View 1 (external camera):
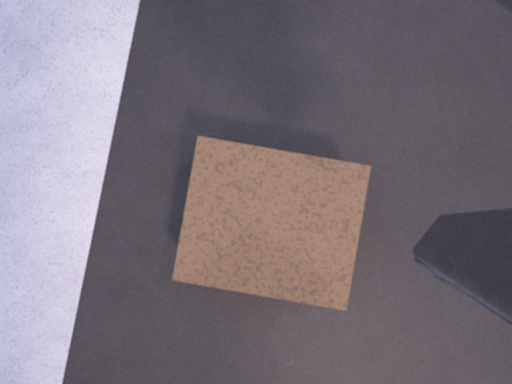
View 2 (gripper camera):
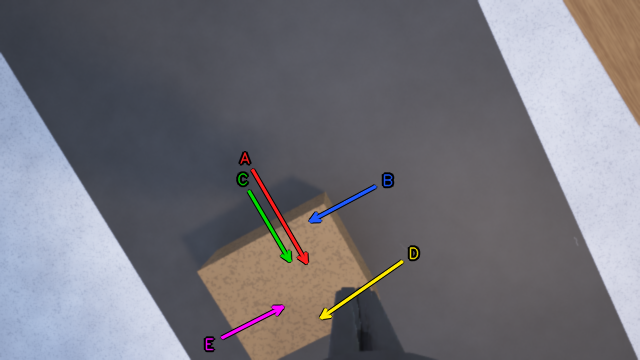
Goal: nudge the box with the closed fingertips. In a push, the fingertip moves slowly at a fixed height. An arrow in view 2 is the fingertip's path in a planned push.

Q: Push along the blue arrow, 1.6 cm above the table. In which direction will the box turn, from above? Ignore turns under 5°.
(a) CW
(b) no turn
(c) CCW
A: c
